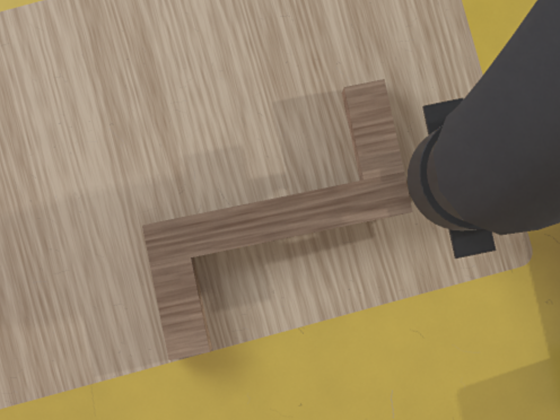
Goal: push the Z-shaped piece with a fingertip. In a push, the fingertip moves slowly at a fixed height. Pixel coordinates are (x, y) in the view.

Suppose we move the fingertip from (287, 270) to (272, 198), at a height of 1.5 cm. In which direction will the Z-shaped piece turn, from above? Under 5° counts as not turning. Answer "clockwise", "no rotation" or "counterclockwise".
no rotation

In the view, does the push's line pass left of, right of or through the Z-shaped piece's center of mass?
Through it

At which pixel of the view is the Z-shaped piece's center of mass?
(277, 219)

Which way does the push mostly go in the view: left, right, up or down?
up
